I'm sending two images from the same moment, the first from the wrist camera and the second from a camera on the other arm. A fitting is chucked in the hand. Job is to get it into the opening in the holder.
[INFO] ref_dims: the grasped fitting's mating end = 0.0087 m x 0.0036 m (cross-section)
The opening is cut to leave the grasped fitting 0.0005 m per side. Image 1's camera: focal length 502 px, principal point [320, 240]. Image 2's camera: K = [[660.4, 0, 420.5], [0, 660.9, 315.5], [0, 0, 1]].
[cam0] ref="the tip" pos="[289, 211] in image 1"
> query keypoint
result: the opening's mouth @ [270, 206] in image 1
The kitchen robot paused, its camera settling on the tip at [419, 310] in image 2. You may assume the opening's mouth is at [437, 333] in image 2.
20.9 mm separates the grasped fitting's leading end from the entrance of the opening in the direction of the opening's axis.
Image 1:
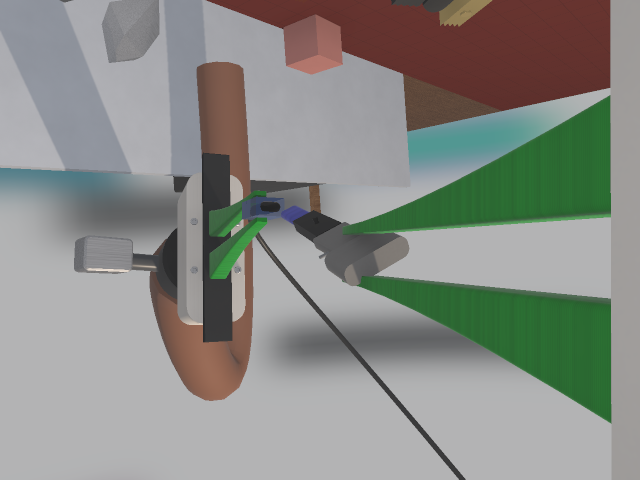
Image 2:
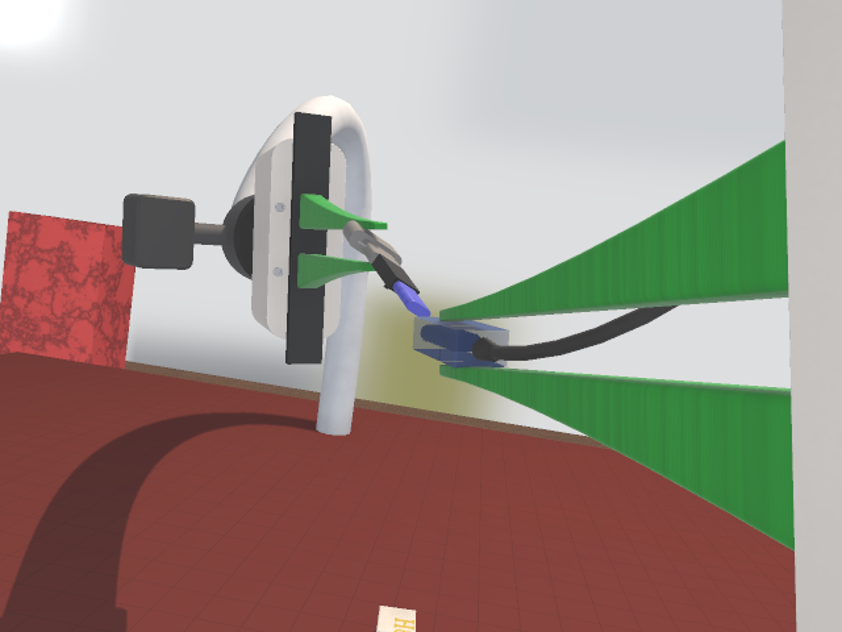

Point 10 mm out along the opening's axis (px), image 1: [276, 204]
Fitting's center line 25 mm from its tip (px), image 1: [312, 224]
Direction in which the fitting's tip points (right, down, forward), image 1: [-0.41, -0.25, 0.88]
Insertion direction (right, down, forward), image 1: [-0.38, 0.03, 0.92]
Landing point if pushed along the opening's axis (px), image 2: [445, 318]
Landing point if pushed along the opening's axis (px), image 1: [274, 215]

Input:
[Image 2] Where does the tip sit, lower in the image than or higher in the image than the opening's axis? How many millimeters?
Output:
4.5 mm higher

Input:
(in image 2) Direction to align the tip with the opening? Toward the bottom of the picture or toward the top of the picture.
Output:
Down

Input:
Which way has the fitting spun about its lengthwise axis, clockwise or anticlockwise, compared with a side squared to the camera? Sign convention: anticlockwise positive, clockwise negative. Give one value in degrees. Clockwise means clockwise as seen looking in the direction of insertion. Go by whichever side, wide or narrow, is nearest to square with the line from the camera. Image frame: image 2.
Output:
-19

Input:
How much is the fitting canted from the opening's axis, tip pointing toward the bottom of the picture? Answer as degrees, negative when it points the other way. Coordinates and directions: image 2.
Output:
+16

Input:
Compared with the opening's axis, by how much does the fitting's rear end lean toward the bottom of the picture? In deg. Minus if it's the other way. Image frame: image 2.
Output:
-16

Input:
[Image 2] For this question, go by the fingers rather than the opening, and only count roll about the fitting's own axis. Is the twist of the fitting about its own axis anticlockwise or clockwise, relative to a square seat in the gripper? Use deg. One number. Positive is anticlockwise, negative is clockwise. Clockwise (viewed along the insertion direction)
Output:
+30

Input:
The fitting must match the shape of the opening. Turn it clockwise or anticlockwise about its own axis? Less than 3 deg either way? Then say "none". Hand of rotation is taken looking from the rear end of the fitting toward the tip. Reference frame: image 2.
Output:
Clockwise

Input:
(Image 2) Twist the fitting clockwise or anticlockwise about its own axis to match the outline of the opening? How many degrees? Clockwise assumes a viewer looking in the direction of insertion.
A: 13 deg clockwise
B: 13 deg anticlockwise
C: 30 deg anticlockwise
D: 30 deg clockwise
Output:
D

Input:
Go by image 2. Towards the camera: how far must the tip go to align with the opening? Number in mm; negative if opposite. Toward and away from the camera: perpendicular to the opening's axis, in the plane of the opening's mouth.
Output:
+1.1

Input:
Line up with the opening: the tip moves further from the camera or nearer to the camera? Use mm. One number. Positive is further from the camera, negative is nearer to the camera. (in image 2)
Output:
-1.1
